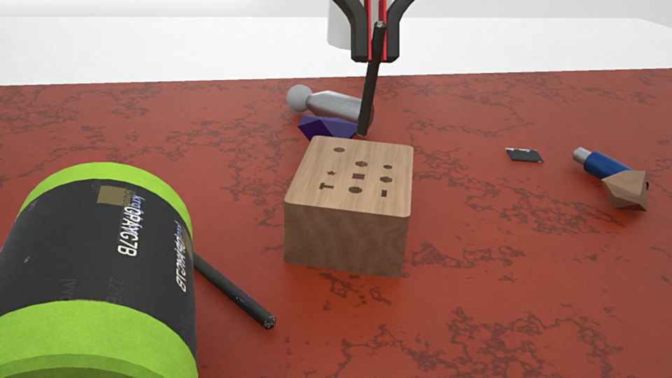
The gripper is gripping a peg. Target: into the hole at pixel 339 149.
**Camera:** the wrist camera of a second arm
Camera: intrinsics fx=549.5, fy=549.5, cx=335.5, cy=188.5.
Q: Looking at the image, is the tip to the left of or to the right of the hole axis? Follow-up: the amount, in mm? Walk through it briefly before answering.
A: Tip at (361, 134), hole at (339, 149)
Gap along the axis ≈ 9.0 mm
Pushed straight in, it lands at (360, 150)
Its miss has a component of 20.8 px to the right
Scale that way ≈ 1.84 px/mm
Offset = 20.8 / 1.84 = 11.3 mm
Final answer: right, 11.3 mm
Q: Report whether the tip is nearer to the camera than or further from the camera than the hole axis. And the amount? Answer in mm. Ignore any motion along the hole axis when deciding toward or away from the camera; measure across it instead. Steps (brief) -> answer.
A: Tip at (361, 134), hole at (339, 149)
Gap along the axis ≈ 9.0 mm
Pushed straight in, it lands at (360, 150)
Its miss has a component of 1.3 px further from the camera
Scale that way ≈ 0.76 px/mm
Offset = 1.3 / 0.76 = 1.7 mm
Final answer: further, 1.7 mm
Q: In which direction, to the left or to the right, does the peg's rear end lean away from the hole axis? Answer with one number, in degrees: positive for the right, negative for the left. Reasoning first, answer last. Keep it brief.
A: Tip at (361, 134)
50 mm back along its center line: (376, 47)
If it were straight, that would be at (369, 41)
The difference has a component of 7.4 px to the right
At about 2.05 px/mm, that's 7.4 / 2.05 = 3.6 mm
Its rear end leans asin(3.6 / 50) = 4° that way, so its tip points to the left
Final answer: 4
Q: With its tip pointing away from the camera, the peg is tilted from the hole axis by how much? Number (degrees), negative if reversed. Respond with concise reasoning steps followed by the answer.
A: If it were straight, the peg would be seen about 67° from end-on
It's seen about 58° from end-on
Its rear end leans 67 - 58 = 9° nearer to the camera, so its tip points further from the camera
Final answer: 9
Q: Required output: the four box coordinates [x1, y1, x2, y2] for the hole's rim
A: [333, 147, 344, 152]
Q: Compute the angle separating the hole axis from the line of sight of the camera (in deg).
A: 66°
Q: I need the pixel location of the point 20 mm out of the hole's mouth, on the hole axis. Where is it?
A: (341, 115)
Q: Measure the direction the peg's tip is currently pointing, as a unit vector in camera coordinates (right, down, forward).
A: [-0.12, 0.78, 0.62]
